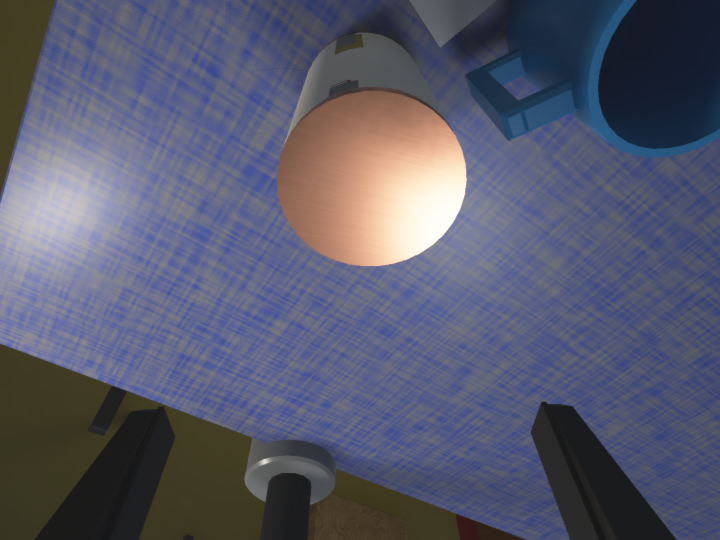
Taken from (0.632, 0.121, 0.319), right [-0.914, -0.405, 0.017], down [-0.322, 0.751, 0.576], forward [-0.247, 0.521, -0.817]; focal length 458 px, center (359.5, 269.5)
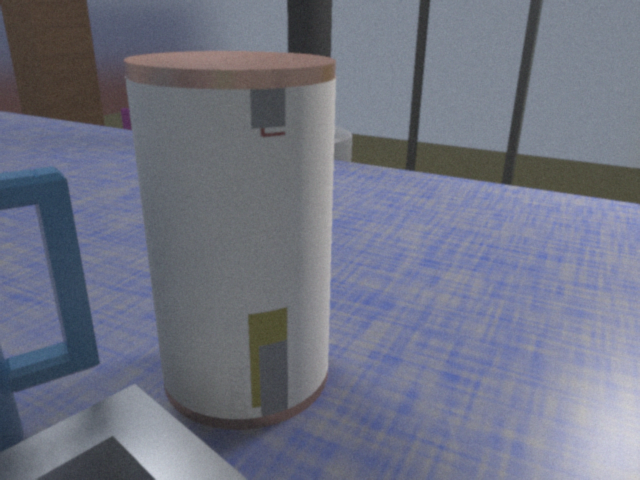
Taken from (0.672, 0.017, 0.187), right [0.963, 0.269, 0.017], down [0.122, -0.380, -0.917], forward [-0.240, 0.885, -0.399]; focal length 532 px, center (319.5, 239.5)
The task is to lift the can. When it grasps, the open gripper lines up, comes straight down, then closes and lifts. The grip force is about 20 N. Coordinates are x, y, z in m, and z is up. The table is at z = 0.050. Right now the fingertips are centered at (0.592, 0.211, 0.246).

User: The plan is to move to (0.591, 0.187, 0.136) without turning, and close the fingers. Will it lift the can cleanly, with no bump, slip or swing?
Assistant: Yes.

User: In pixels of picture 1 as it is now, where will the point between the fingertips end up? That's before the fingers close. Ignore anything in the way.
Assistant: (378, 167)
